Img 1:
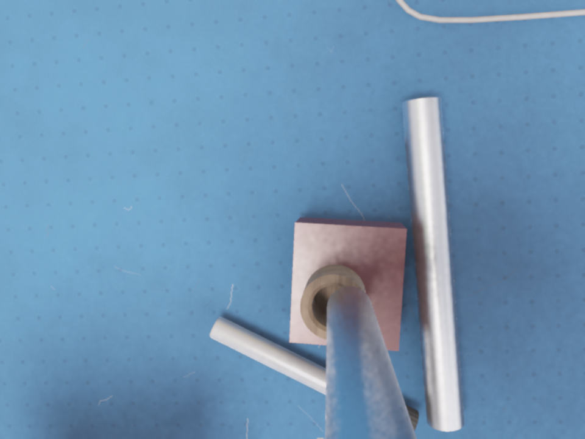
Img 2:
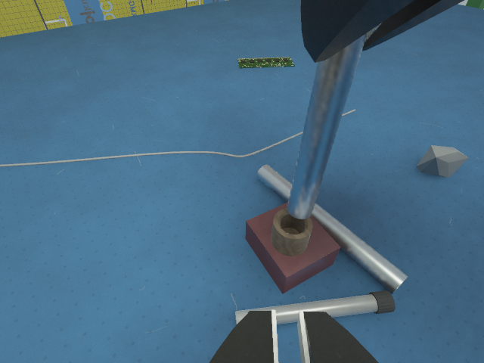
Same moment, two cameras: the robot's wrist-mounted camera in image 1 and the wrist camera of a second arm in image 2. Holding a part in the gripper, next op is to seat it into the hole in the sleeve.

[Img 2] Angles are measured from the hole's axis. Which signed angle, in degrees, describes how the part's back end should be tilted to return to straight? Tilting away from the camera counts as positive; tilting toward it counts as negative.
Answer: -2°
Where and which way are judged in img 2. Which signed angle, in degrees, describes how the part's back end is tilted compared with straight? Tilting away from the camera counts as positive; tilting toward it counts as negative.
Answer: +2°
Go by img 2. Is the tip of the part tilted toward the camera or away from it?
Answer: toward
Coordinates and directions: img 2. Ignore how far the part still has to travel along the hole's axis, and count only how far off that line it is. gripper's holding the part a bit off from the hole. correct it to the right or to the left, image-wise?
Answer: to the left
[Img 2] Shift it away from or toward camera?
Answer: Toward
